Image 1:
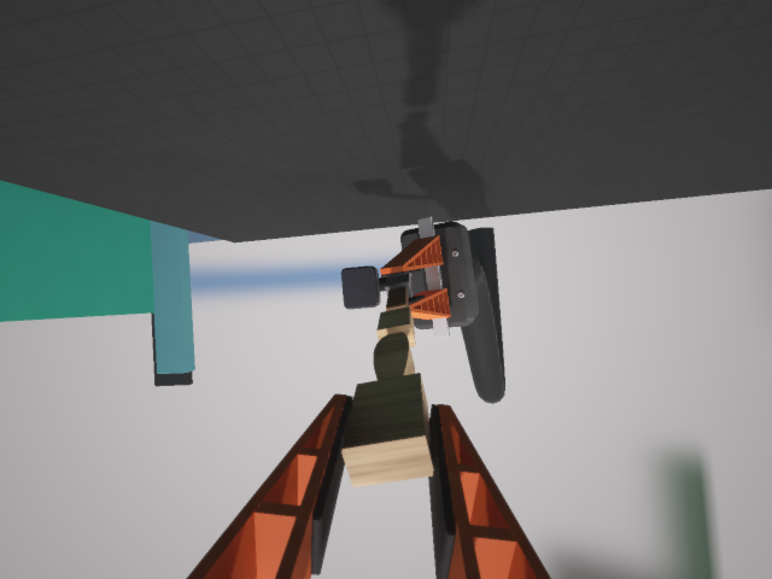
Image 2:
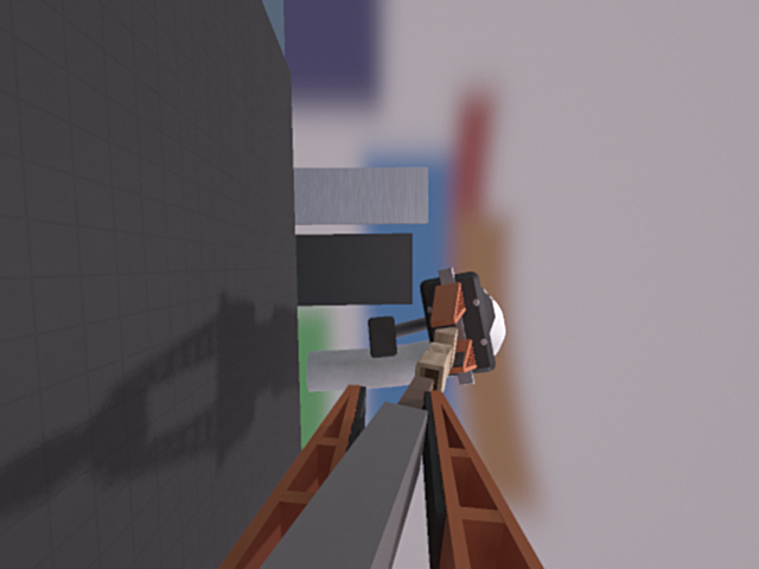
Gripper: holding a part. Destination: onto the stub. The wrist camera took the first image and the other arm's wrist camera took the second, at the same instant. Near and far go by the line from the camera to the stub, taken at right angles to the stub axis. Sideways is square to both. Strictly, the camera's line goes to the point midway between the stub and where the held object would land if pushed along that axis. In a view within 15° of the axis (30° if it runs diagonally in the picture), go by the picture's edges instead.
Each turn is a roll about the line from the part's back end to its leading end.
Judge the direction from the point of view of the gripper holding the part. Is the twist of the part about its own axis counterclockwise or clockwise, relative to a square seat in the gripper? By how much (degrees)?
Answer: Counterclockwise, 18°
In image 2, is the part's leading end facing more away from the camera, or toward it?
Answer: Toward
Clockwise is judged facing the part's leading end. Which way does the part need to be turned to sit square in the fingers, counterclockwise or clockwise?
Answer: Counterclockwise
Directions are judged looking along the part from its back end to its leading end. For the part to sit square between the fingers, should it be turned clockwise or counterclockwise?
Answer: Clockwise
